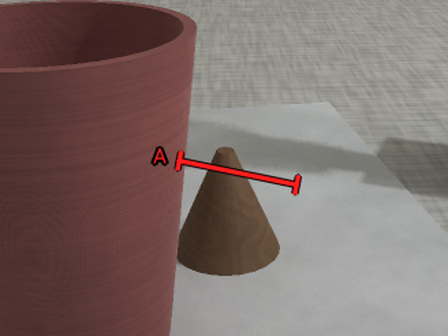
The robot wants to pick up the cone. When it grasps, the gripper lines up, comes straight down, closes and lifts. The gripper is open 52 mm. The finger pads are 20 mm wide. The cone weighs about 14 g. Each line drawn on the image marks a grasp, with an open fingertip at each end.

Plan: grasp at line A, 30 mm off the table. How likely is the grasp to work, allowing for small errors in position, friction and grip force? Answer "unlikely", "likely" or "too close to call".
likely
